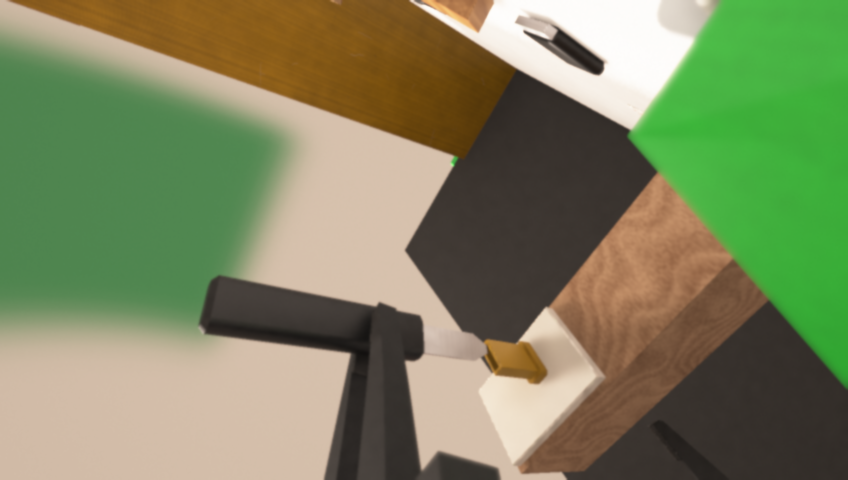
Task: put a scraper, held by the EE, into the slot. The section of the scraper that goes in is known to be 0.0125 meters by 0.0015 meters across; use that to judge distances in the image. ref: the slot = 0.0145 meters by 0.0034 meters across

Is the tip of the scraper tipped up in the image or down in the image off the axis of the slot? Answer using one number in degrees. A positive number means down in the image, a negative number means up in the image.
0.7

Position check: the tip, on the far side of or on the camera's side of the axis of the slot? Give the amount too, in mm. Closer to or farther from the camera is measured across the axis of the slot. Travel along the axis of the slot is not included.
Camera's side, 1.0 mm

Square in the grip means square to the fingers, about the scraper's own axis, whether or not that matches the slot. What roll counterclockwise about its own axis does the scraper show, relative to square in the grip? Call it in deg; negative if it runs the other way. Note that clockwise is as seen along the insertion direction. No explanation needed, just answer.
-25.9

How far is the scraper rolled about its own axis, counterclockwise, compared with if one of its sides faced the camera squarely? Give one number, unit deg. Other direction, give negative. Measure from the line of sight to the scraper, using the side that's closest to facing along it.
21.9

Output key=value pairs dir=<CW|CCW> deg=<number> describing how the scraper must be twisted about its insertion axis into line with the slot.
dir=CCW deg=25.9

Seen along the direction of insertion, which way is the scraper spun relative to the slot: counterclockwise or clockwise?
It's spun clockwise.
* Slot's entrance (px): (490, 356)
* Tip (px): (486, 349)
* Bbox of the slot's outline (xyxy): [482, 342, 498, 371]
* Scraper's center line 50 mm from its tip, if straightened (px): (395, 335)
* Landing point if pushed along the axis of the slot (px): (492, 350)
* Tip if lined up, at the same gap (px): (484, 356)
